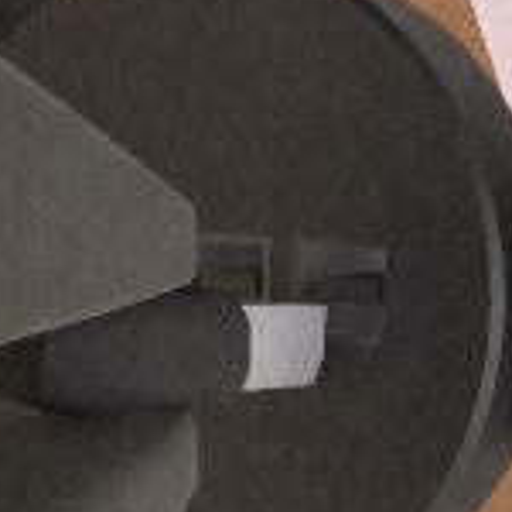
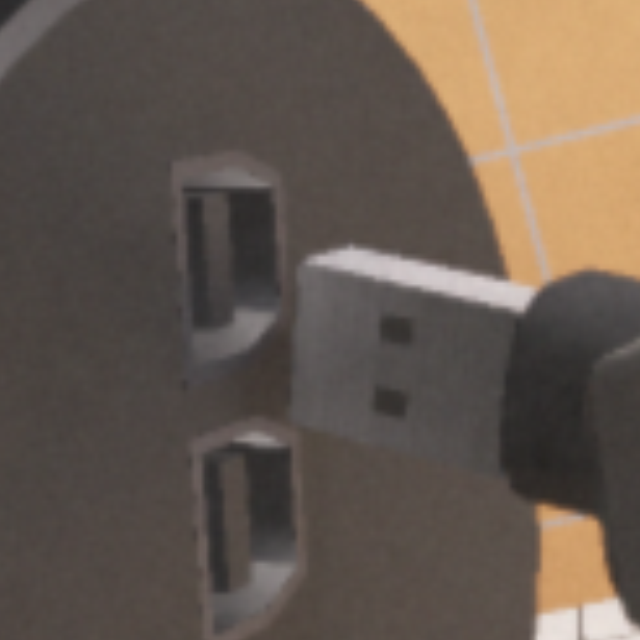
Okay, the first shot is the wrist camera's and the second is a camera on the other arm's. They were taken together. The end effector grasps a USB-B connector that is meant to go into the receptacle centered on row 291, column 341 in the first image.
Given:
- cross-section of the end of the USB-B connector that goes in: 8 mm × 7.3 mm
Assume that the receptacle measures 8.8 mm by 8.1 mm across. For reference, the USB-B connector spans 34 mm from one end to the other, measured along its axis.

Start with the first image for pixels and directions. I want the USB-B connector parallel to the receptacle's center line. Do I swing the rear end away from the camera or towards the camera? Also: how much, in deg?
9° towards
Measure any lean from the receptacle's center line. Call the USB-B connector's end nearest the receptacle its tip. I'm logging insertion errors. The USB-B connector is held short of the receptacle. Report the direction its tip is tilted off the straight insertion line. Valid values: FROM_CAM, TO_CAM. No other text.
TO_CAM
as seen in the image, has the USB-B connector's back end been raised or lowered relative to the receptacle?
it's been raised.
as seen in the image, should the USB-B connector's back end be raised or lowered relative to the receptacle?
it should be lowered.
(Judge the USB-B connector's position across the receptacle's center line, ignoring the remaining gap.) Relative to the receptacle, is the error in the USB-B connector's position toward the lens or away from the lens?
Away from the lens
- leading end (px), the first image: (291, 342)
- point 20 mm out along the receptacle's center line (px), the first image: (234, 305)
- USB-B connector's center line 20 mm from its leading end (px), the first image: (142, 348)
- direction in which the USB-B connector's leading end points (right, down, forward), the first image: [0.62, 0.08, 0.78]
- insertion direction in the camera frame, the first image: [0.48, 0.03, 0.88]
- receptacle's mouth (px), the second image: (233, 261)
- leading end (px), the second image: (331, 328)
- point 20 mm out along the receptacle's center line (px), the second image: (626, 266)
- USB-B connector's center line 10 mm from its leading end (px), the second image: (511, 371)
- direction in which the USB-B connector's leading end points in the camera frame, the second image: [-0.86, -0.20, 0.48]
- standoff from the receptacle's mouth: 2.4 mm
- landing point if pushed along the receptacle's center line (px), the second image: (289, 326)
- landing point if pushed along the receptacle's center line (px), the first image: (303, 340)
